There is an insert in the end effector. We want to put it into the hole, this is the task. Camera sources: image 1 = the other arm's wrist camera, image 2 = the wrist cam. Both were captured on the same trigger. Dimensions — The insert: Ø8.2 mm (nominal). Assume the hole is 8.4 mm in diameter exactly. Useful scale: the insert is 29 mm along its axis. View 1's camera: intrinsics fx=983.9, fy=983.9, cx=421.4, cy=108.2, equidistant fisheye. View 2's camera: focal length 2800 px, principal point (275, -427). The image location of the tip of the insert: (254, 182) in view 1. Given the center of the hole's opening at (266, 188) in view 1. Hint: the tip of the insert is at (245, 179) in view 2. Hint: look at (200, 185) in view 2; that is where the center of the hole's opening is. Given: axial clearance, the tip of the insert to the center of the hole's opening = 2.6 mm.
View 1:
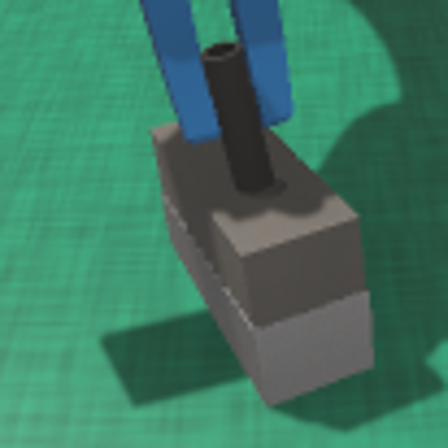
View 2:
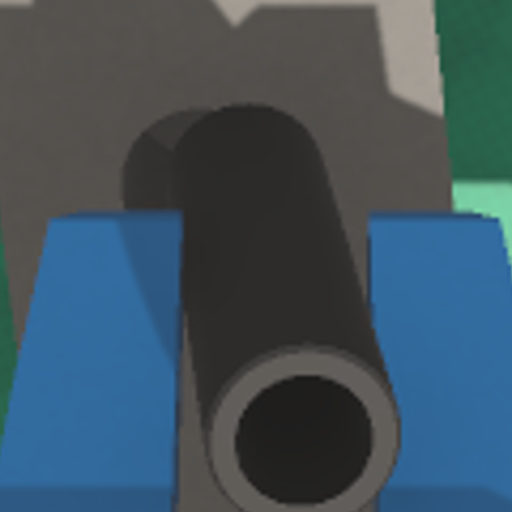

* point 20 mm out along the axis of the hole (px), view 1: (252, 97)
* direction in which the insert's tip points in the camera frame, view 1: [0.14, 0.87, 0.47]
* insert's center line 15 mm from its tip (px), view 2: (272, 301)
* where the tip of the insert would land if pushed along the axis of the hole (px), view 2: (246, 161)
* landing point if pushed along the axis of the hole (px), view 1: (256, 193)

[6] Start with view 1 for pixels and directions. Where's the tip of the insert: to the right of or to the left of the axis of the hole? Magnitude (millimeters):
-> left, 2.1 mm

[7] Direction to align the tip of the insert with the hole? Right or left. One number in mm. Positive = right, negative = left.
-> 2.1

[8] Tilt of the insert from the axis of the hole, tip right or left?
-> right

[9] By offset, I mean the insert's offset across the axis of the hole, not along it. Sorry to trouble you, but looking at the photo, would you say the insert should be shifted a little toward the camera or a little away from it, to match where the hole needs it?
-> away

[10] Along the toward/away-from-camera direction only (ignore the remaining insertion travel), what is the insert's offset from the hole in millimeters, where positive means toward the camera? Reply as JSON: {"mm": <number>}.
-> {"mm": 1.7}
